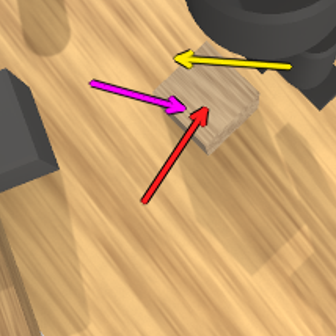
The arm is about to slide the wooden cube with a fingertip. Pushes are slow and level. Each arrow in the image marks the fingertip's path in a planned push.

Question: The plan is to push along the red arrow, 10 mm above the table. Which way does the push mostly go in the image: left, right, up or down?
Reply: up

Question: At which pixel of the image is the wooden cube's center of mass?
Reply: [207, 100]

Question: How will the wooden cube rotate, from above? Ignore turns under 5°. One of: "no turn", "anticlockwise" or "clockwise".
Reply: no turn
